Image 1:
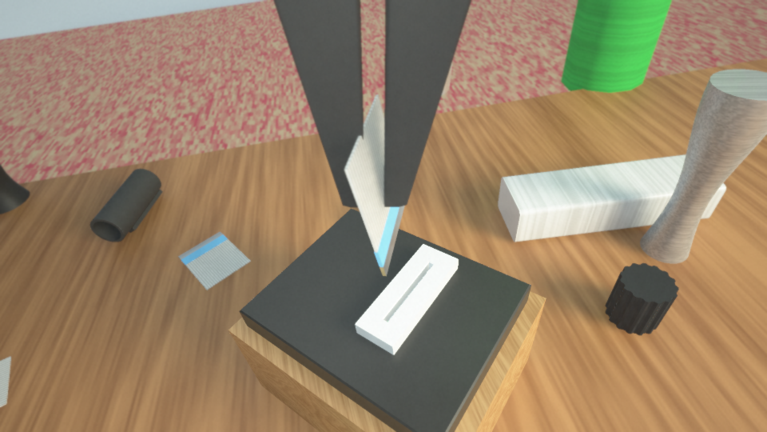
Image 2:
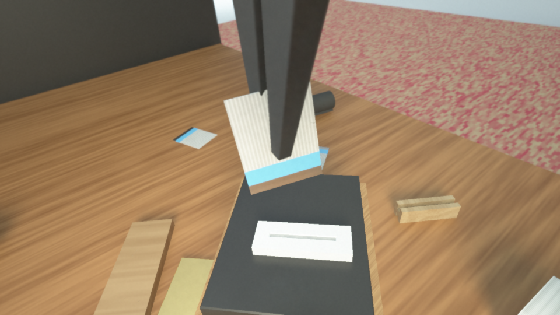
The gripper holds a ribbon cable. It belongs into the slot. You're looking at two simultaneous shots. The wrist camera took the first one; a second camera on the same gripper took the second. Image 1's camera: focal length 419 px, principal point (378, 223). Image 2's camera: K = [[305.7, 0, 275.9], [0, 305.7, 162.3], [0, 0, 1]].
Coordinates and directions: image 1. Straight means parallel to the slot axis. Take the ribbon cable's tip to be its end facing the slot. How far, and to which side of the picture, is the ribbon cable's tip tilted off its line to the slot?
8° to the right
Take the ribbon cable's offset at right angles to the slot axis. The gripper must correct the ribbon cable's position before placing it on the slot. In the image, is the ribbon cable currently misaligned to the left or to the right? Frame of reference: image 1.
To the left
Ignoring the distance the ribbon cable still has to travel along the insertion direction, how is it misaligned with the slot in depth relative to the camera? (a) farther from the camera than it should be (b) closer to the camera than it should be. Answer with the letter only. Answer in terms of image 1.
b
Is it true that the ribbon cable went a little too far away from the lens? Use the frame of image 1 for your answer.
No
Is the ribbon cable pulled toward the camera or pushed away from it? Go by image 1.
pulled
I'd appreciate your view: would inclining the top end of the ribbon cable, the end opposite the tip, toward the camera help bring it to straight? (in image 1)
No
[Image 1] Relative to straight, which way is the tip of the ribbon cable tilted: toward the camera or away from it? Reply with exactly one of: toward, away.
away
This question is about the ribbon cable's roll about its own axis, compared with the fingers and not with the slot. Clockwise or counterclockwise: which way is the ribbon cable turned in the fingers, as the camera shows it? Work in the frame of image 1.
clockwise
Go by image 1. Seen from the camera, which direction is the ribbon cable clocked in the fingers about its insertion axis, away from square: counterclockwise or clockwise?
clockwise
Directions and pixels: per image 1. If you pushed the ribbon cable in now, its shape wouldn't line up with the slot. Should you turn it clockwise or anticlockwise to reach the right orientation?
Turn it clockwise.
